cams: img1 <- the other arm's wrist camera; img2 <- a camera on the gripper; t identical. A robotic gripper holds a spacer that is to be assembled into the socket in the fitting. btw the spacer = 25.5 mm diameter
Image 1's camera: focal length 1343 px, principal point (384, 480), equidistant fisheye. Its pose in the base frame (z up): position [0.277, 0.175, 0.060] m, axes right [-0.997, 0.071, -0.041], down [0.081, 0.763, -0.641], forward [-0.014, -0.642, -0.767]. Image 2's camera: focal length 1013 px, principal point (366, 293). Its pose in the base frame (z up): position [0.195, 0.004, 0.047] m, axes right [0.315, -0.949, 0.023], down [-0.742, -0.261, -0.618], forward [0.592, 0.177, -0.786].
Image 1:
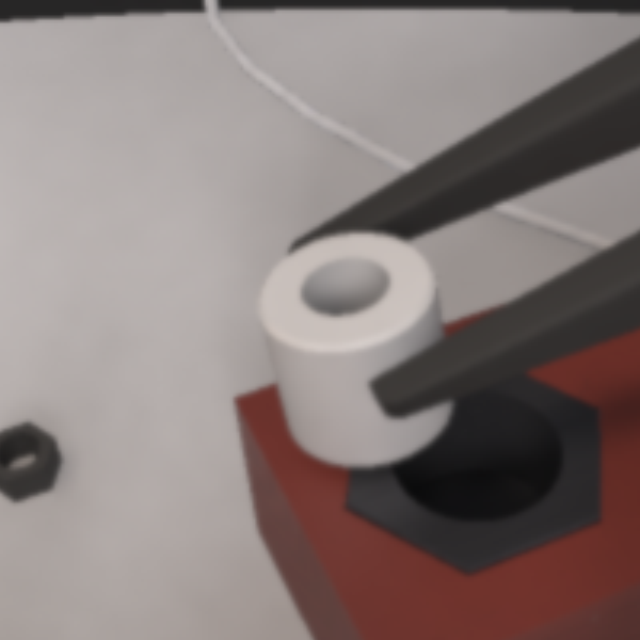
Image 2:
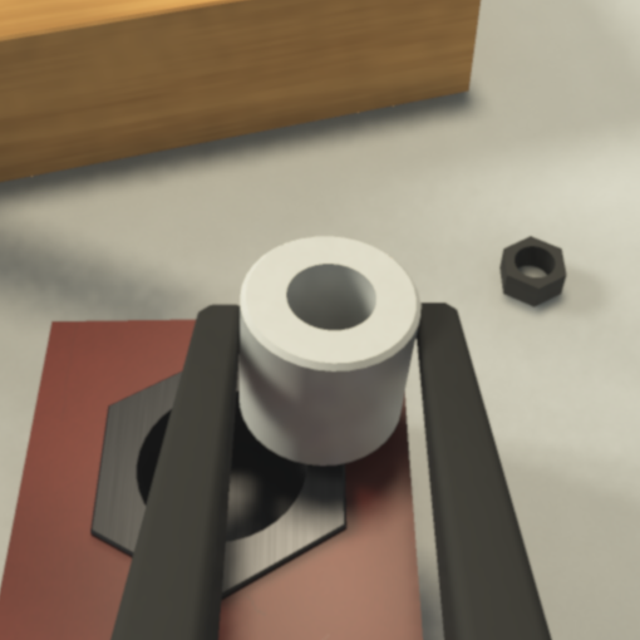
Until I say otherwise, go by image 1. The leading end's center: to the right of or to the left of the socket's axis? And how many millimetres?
left, 15.8 mm
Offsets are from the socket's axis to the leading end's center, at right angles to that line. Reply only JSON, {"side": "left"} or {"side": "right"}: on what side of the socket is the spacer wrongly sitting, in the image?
{"side": "left"}
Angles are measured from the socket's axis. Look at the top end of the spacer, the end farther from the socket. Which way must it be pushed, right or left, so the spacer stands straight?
Right
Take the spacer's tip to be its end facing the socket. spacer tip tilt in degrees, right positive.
6
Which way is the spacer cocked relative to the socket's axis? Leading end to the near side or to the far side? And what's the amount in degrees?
near side, 2 deg
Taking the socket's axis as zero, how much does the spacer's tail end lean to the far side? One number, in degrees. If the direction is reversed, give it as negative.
2
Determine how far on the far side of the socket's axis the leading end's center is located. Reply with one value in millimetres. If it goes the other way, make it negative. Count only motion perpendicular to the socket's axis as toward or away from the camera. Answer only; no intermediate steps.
9.3
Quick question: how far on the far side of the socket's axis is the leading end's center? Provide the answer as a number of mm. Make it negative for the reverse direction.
9.3
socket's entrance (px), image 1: (476, 453)
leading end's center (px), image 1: (369, 403)
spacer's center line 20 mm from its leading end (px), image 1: (349, 304)
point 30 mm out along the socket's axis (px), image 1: (478, 304)
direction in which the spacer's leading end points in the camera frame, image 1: [0.14, 0.66, 0.74]
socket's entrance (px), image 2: (222, 462)
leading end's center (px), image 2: (321, 396)
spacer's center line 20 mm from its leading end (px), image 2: (329, 312)
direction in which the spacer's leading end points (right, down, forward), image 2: [-0.10, 0.67, 0.73]
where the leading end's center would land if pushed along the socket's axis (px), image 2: (321, 401)
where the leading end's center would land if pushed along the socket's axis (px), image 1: (370, 410)
